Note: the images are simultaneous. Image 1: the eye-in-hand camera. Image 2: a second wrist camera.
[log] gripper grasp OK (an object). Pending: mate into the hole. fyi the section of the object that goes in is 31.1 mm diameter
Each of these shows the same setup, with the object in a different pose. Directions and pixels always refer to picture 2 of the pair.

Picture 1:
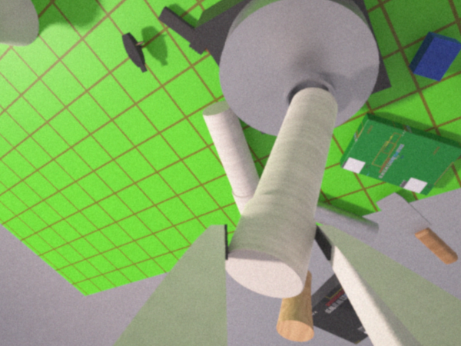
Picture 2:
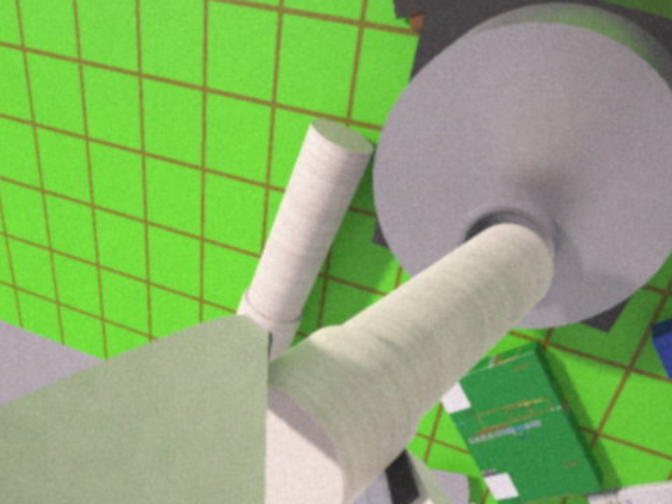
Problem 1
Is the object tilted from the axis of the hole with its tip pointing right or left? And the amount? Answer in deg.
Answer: 12° right

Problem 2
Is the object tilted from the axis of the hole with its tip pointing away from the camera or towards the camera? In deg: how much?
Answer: 5° away

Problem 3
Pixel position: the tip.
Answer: (507, 268)

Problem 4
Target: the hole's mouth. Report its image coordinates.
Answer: (501, 254)

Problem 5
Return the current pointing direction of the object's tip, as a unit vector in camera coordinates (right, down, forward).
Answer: [0.59, -0.45, 0.67]

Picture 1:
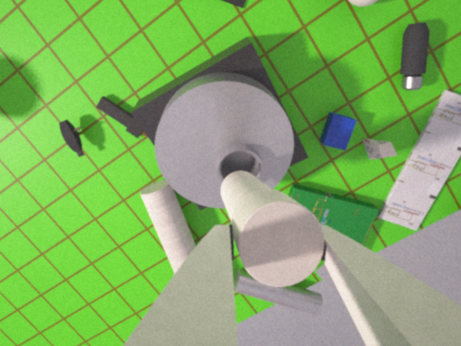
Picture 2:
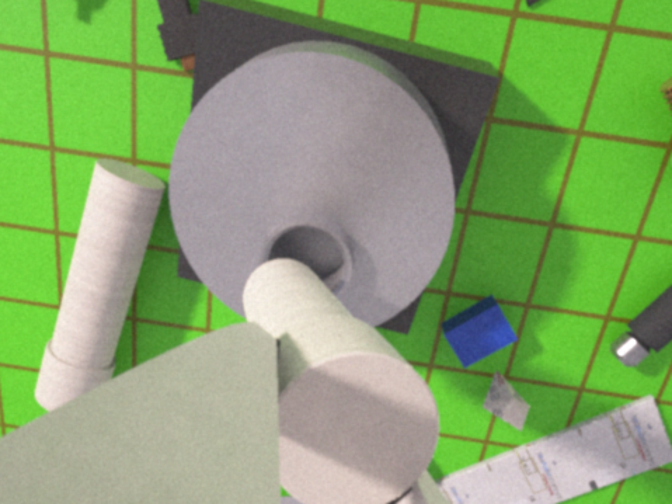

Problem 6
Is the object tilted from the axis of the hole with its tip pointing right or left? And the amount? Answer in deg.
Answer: 10° left

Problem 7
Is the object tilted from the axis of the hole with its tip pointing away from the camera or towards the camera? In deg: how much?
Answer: 19° away

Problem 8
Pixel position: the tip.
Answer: (283, 298)

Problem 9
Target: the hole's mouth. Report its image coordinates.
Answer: (305, 267)

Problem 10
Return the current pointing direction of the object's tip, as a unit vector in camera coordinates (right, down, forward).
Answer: [-0.16, -0.36, 0.92]

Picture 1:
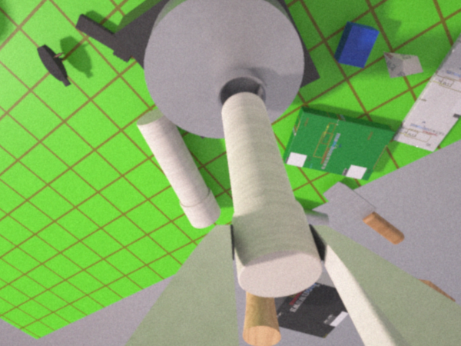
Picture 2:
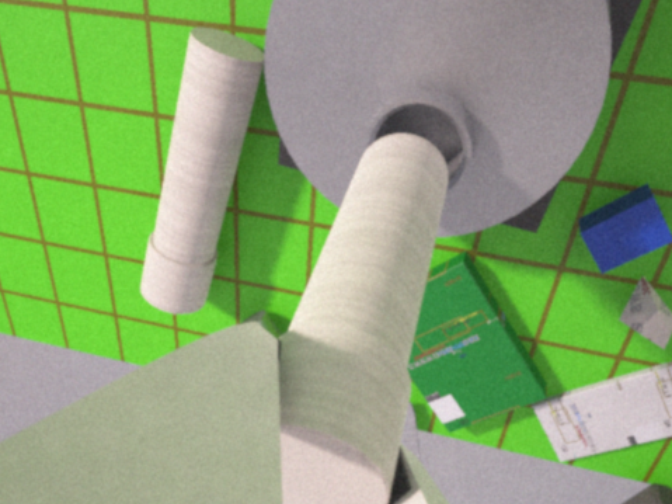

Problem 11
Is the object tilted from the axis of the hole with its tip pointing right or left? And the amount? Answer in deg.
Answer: 3° left

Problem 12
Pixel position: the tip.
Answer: (402, 178)

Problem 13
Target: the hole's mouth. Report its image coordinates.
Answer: (416, 154)

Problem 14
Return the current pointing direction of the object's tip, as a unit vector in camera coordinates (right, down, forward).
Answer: [0.25, -0.72, 0.64]
